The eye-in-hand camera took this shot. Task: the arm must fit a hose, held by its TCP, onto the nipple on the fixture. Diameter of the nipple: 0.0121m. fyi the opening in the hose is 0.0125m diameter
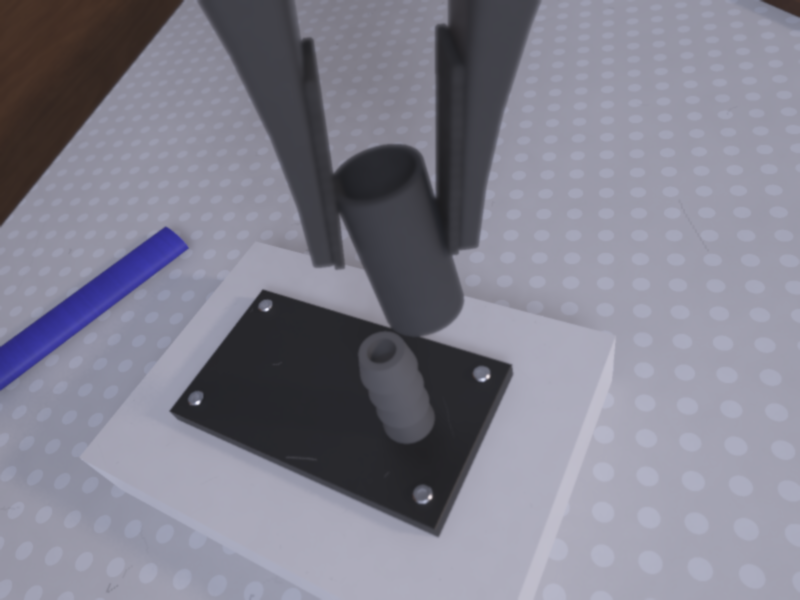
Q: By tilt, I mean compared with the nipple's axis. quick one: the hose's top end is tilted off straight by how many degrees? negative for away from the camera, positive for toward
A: -4°

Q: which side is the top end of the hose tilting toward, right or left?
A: left

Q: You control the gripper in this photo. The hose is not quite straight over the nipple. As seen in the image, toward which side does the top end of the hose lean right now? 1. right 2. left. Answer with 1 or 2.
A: 2

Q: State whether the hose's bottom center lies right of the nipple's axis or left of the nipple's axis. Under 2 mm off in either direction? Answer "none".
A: Right

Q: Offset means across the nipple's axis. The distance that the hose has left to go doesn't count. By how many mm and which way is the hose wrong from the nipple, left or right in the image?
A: 10.5 mm right
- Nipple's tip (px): (381, 350)
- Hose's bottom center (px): (424, 305)
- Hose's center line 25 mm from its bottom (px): (385, 199)
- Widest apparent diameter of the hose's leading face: 81 px
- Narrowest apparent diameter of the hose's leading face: 58 px
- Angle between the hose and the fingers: 13°
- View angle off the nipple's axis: 38°
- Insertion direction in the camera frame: [0.20, 0.63, 0.75]

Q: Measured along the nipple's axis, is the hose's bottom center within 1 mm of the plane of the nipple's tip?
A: No
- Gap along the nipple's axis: 11.5 mm
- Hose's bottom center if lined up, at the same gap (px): (367, 315)
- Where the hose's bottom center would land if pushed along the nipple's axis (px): (434, 341)
